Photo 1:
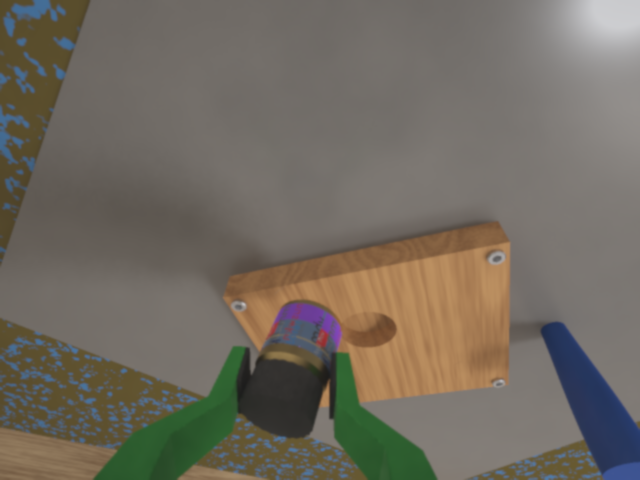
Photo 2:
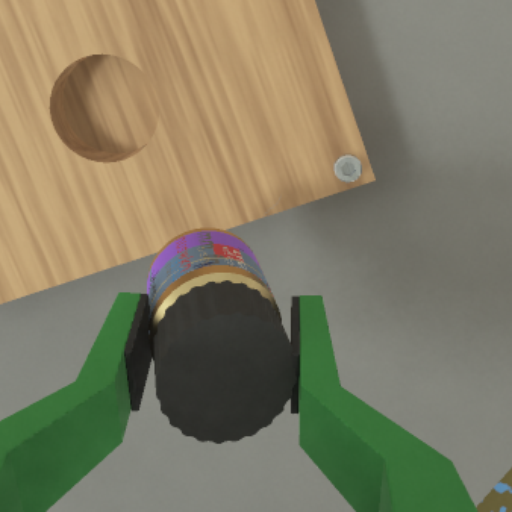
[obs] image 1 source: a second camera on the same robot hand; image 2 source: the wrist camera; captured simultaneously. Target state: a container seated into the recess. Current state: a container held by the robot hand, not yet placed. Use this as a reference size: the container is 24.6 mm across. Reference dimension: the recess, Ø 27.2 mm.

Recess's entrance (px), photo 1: (367, 330)
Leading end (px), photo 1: (311, 319)
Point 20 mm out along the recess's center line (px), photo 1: (371, 368)
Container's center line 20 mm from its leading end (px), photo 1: (294, 364)
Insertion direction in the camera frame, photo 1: [0.03, -0.63, 0.78]
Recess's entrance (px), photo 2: (104, 109)
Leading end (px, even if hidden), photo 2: (203, 277)
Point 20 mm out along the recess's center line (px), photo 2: (78, 125)
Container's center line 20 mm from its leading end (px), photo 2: (214, 322)
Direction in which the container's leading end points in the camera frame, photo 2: [-0.21, -0.18, 0.96]
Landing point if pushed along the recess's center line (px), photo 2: (214, 239)
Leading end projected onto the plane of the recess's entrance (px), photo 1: (314, 277)
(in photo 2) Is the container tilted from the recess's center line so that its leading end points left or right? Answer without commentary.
Left
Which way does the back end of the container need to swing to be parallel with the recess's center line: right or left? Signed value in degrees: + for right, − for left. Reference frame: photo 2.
-13
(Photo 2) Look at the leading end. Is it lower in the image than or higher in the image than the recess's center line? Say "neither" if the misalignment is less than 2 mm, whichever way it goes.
Lower
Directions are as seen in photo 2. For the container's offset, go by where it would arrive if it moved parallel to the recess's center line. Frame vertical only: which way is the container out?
Toward the bottom
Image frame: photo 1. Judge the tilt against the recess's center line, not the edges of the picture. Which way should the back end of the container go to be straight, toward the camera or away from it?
Away from the camera, by 2°.
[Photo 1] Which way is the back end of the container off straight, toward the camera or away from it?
Toward the camera, by 2°.
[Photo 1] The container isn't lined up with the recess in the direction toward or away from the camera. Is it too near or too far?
Too near
